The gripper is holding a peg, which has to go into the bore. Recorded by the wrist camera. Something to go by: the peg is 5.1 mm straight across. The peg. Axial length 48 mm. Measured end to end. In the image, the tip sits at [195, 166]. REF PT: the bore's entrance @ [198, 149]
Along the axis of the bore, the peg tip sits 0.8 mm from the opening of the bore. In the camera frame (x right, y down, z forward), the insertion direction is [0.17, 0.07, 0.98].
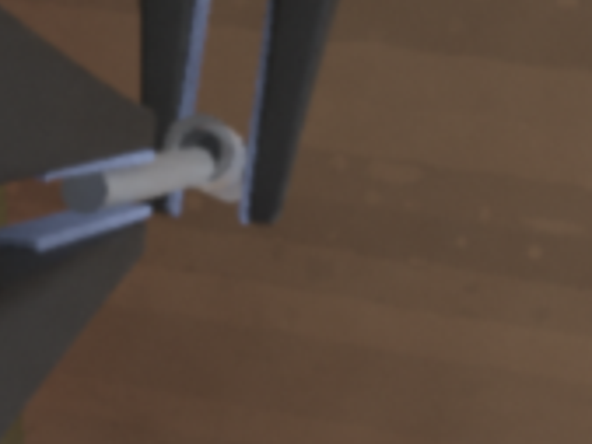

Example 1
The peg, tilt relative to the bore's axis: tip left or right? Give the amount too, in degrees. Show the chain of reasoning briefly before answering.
Tip at [195, 166]
30 mm back along its center line: [133, 179]
If it were straight, that would be at [154, 143]
The difference has a component of 21.7 px left
At about 8.57 px/mm, that's 21.7 / 8.57 = 2.5 mm
Its rear end leans asin(2.5 / 30) = 5° that way, so its tip points right
=> right, 5°
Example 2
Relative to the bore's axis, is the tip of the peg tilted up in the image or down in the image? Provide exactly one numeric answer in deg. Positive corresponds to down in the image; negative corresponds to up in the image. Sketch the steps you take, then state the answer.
Tip at [195, 166]
30 mm back along its center line: [133, 179]
If it were straight, that would be at [154, 143]
The difference has a component of 35.5 px down in the image
At about 8.68 px/mm, that's 35.5 / 8.68 = 4.1 mm
Its rear end leans asin(4.1 / 30) = 8° that way, so its tip points up in the image
=> -8
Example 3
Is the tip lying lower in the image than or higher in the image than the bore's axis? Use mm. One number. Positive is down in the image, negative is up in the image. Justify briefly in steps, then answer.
Tip at [195, 166], bore at [198, 149]
Gap along the axis ≈ 0.8 mm
Pushed straight in, it lands at [196, 166]
Its miss has a component of 17.4 px down in the image
Scale that way ≈ 7.23 px/mm
Offset = 17.4 / 7.23 = 2.4 mm
=> +2.4
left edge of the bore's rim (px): [177, 149]
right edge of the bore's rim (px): [219, 148]
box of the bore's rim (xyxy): [177, 128, 219, 170]
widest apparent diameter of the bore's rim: 42 px
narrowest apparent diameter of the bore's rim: 41 px
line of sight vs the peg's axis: 14°
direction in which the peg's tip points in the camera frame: [0.25, -0.07, 0.97]
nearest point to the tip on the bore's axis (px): [197, 148]
